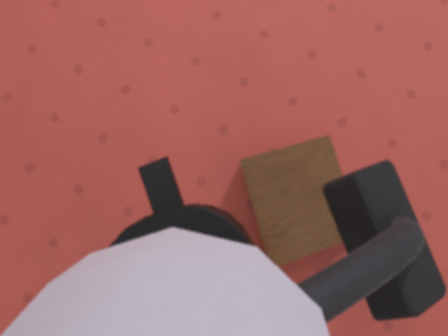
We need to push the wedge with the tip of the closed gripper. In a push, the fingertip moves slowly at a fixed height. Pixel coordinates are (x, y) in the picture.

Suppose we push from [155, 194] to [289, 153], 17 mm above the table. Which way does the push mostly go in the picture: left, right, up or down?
right

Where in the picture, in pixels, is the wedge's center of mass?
[289, 201]

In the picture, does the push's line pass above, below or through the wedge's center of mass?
Above it

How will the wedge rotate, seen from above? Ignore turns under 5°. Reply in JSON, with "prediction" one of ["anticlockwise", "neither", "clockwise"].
{"prediction": "clockwise"}
